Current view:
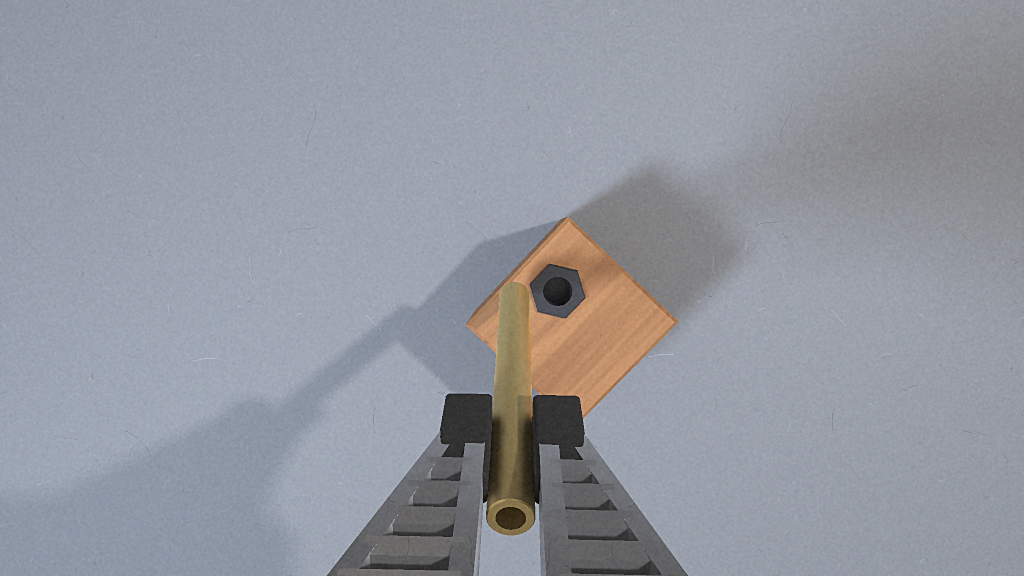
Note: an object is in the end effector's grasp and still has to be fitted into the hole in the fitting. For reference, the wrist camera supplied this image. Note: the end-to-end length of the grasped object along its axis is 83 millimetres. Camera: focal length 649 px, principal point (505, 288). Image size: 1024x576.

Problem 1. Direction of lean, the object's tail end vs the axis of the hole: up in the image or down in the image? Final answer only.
Down

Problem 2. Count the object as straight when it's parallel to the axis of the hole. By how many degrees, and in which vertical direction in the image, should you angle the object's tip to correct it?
21.1° down
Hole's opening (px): (557, 291)
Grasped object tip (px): (514, 295)
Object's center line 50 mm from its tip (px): (512, 401)
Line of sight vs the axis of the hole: 6.0°

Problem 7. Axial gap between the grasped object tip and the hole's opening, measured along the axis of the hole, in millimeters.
Unclear from nearly end-on: about 2 to 22 mm. A side view would settle it.
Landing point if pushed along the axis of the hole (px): (514, 292)
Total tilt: 21.1°
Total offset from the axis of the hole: 13 mm
